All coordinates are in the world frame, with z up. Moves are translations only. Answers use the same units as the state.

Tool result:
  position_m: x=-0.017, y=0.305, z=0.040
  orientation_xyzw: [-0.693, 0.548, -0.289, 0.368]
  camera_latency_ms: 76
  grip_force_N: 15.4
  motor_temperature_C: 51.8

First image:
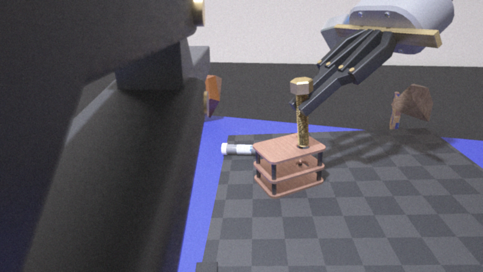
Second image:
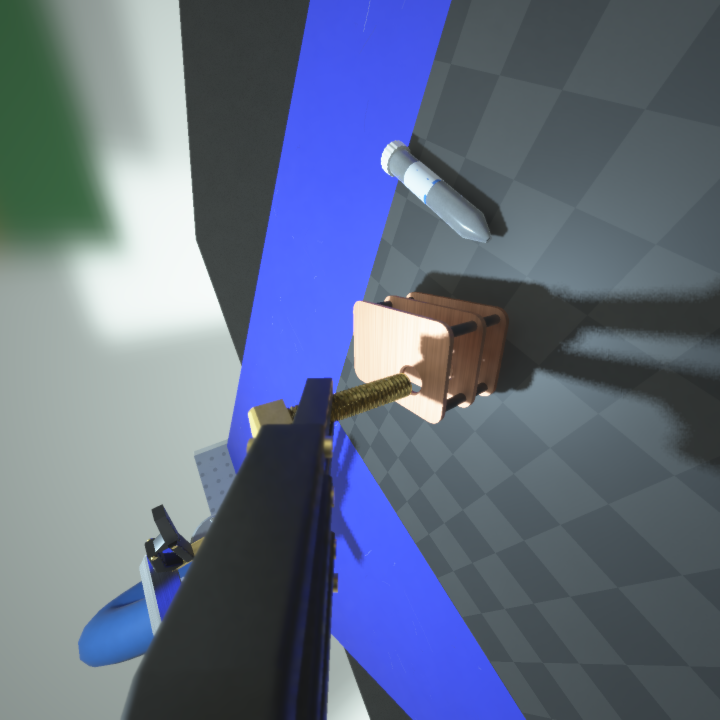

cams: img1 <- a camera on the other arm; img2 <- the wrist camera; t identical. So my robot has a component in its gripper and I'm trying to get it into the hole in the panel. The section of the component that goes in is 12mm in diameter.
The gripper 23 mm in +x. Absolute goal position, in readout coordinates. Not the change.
x=0.006, y=0.305, z=0.040
